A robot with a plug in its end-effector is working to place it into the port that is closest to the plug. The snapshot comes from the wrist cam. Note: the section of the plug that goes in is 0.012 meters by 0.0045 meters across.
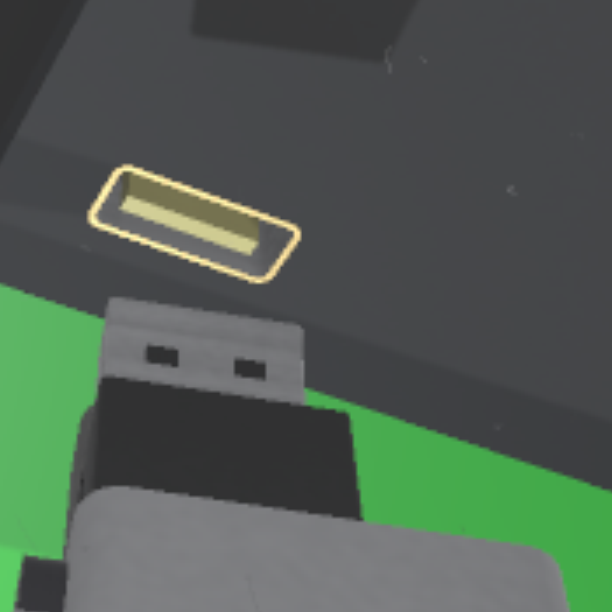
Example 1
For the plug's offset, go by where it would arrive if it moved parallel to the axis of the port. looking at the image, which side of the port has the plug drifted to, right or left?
right
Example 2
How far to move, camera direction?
2 mm away from the camera.
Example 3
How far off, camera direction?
2 mm too close to the camera.
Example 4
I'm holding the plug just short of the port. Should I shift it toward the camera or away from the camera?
I should shift it away from the camera.
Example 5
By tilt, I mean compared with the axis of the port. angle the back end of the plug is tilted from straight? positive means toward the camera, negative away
+12.2°
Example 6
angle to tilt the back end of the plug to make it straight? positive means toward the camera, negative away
-12.2°
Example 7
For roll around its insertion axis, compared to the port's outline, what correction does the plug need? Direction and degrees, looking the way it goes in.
Clockwise 15.0°
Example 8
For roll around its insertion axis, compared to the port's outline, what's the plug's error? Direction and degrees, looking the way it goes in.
Counterclockwise 15.0°
